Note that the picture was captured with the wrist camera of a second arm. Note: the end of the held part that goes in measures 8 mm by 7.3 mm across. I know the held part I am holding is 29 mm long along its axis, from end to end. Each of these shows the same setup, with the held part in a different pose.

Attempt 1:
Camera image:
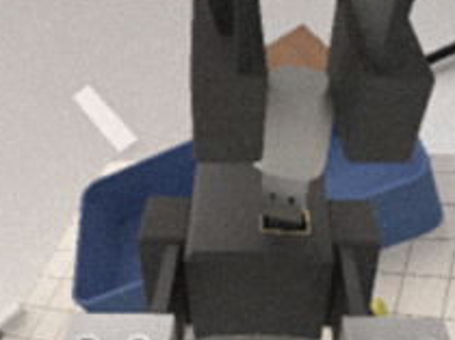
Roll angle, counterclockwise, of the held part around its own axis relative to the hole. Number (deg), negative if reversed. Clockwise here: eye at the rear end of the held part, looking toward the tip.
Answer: -14
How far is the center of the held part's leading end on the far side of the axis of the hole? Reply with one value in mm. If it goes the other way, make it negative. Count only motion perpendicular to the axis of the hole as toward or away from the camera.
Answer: 1.5
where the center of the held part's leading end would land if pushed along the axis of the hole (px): (283, 211)
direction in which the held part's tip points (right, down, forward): [-0.05, 0.67, 0.74]
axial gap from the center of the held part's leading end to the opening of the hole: 1.4 mm

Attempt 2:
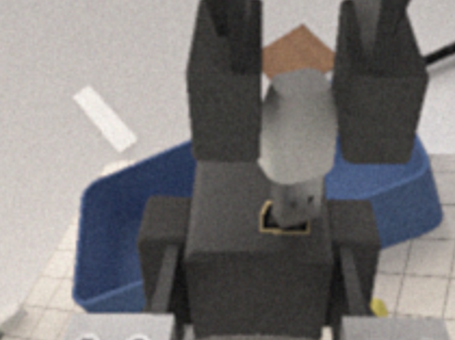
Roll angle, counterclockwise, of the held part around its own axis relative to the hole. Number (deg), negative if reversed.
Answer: 23
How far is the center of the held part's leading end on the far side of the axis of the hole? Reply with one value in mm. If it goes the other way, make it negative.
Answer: 1.5
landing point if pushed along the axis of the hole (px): (292, 211)
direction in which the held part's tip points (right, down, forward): [-0.01, 0.70, 0.72]
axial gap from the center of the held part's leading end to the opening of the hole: 0.2 mm

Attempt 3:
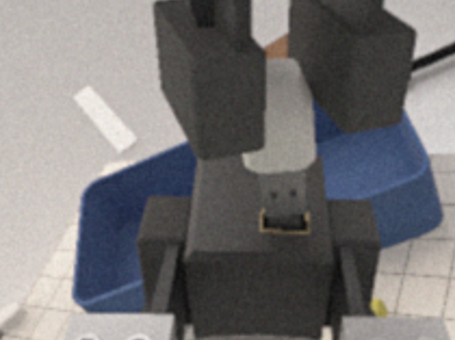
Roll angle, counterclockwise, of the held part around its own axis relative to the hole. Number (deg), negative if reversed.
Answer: 0
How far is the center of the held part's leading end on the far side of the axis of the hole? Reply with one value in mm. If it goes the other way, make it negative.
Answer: 1.3
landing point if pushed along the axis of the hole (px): (285, 212)
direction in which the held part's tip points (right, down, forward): [0.12, 0.70, 0.71]
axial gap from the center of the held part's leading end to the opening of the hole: 2.4 mm

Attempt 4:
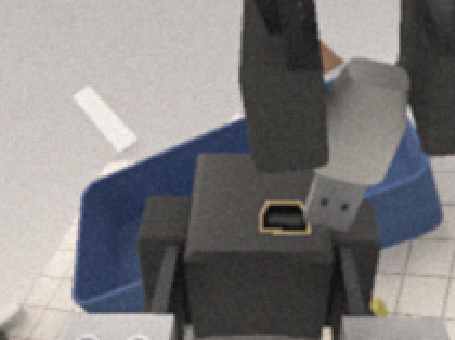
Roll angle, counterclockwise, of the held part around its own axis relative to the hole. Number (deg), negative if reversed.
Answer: -7
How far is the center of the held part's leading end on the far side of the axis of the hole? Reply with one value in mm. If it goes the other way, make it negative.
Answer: -5.5
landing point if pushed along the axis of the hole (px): (323, 240)
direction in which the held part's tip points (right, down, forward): [-0.19, 0.69, 0.70]
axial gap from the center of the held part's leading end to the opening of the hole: 7.1 mm

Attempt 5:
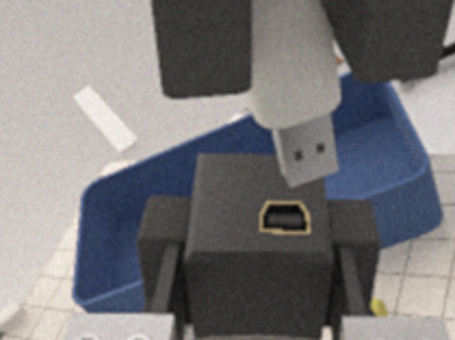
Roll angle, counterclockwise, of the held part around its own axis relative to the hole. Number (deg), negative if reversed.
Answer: 17
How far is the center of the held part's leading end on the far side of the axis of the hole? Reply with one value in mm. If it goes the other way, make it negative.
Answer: -9.0
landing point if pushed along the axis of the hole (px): (299, 252)
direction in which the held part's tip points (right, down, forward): [0.19, 0.70, 0.69]
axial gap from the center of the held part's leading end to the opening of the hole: 20.3 mm

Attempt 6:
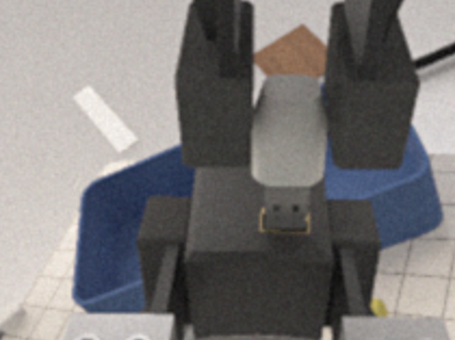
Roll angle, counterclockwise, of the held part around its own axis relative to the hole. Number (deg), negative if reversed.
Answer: 0
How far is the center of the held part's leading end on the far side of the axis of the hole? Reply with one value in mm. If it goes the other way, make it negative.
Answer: 0.0
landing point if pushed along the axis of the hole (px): (284, 216)
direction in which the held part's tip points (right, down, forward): [-0.01, 0.70, 0.72]
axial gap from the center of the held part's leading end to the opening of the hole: 0.2 mm

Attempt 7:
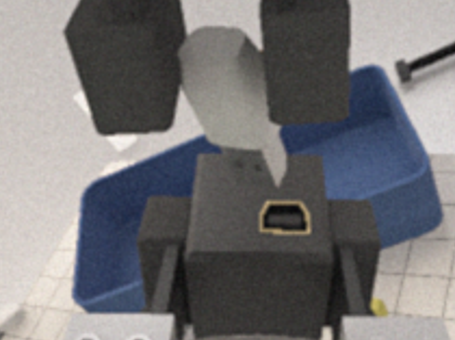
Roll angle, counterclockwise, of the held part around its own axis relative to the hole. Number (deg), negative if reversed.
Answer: -23
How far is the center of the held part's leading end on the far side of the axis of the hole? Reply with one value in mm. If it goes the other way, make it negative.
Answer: -1.0
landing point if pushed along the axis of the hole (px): (263, 219)
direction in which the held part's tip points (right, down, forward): [0.26, 0.52, 0.81]
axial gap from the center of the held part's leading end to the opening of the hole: 12.8 mm

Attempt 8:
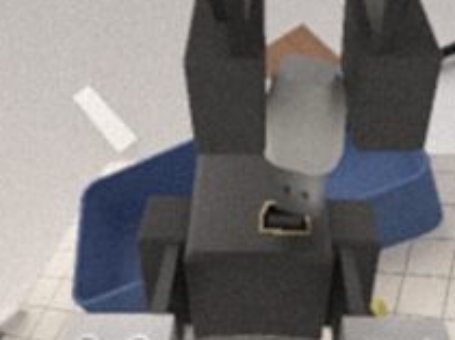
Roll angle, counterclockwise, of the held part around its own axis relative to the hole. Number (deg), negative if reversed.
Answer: -23
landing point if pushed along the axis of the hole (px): (301, 217)
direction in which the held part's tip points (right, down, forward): [0.03, 0.66, 0.75]
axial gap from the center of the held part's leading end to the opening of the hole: 4.3 mm
